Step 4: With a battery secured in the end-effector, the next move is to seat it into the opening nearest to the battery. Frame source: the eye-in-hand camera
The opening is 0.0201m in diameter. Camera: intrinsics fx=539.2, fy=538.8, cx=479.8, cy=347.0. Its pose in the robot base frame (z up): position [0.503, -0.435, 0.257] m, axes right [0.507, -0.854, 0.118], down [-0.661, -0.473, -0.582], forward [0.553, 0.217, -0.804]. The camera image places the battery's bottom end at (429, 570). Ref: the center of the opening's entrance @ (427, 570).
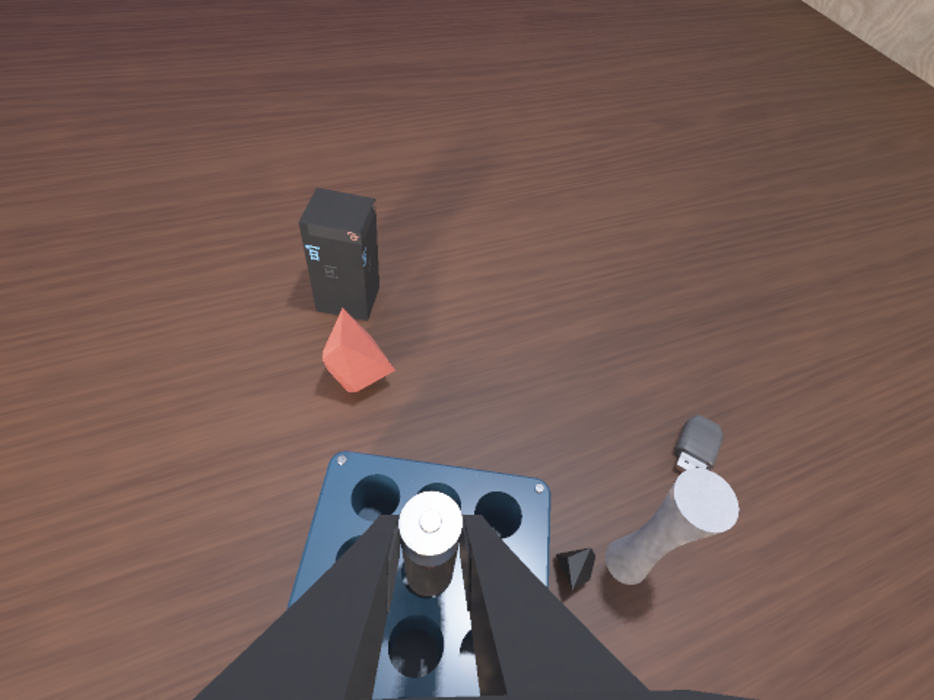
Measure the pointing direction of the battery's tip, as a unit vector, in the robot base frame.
[0.05, -0.01, -1.00]
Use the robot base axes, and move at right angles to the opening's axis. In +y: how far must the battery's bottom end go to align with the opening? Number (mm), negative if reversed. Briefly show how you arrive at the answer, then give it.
Move right ≈ -0.7 mm, along [0.51, -0.86, 0.00]
Move down in the image ≈ -0.5 mm, along [-0.86, -0.51, 0.00]
y: -0.7 × -0.86 + -0.5 × -0.51 = 0.9 mm
So: 0.9
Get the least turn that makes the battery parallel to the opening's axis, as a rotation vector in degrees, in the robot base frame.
[1, 3, 0]
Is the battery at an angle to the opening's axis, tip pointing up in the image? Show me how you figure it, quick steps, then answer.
Tip at (429, 570)
50 mm back along its center line: (430, 536)
If it were straight, that would be at (436, 530)
The difference has a component of 5.5 px down in the image
At about 3.28 px/mm, that's 5.5 / 3.28 = 1.7 mm
Its back end leans asin(1.7 / 50) = 2° that way, so its tip points up in the image
So: yes
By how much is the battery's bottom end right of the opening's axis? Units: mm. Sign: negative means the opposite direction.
0.7
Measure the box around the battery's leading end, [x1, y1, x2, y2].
[405, 546, 453, 596]
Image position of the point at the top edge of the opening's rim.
(429, 543)
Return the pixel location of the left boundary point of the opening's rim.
(401, 569)
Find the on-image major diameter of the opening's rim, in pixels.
55 px
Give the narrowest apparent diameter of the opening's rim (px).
52 px
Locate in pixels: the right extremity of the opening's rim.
(453, 571)
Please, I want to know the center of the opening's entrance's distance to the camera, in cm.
22.7 cm
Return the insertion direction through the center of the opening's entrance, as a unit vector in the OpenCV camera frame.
[-0.12, 0.58, 0.80]
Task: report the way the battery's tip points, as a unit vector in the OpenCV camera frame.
[-0.08, 0.56, 0.83]
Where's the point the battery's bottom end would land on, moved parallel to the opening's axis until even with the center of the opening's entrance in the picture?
(429, 571)
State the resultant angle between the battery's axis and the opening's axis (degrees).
3 degrees
